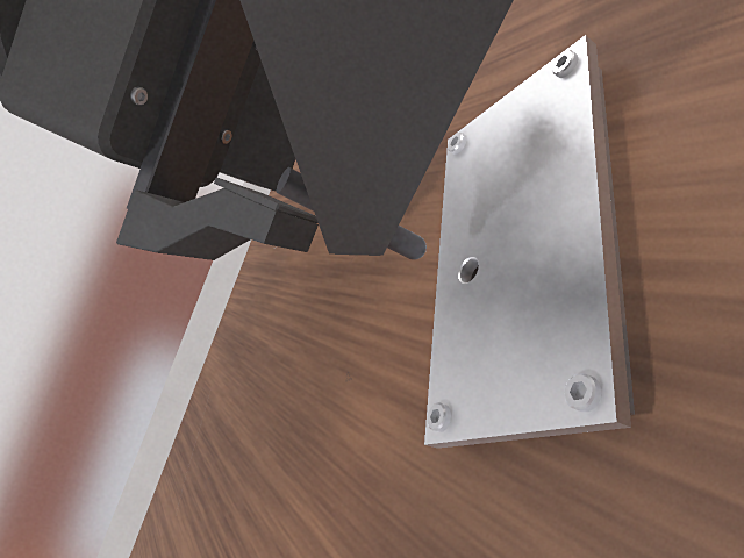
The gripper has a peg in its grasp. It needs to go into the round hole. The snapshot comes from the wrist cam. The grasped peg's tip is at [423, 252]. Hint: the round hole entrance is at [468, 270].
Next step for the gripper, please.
Move the peg 0.8 mm up in the image. Then guide it straight in.
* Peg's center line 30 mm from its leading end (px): [314, 196]
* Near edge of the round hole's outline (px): [475, 273]
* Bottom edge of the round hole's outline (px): [462, 282]
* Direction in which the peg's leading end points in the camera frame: [0.81, 0.37, 0.45]
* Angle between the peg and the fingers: 57.7°
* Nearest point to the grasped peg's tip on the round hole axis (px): [425, 249]
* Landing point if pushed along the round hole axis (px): [466, 272]
